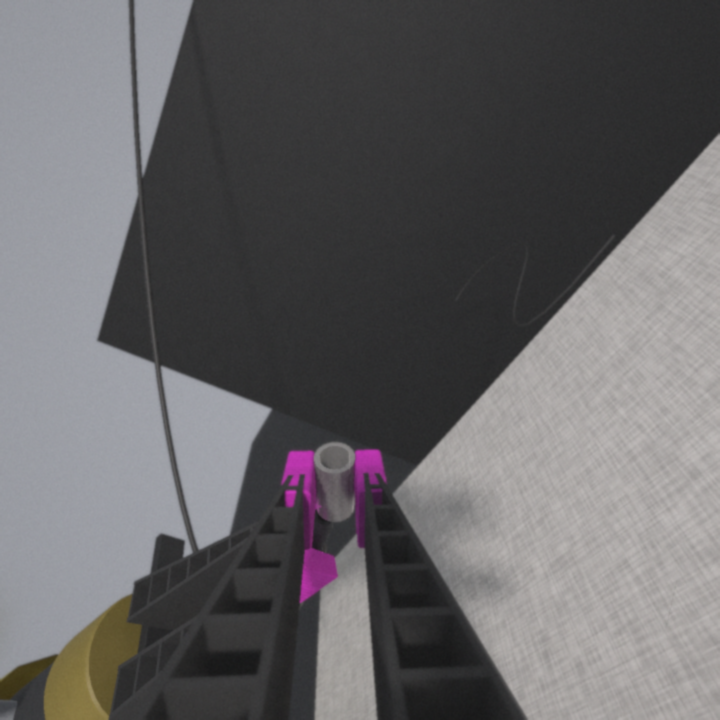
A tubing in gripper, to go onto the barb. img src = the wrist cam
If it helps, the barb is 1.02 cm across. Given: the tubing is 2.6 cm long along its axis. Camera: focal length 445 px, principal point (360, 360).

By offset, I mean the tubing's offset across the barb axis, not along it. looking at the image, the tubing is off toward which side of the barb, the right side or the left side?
the right side
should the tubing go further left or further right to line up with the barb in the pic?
further left
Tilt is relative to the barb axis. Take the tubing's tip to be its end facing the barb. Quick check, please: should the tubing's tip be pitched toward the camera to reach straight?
Yes
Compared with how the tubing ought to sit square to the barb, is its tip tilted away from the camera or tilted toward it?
Away from the camera
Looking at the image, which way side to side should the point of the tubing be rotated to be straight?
Left
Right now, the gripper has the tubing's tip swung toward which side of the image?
Right
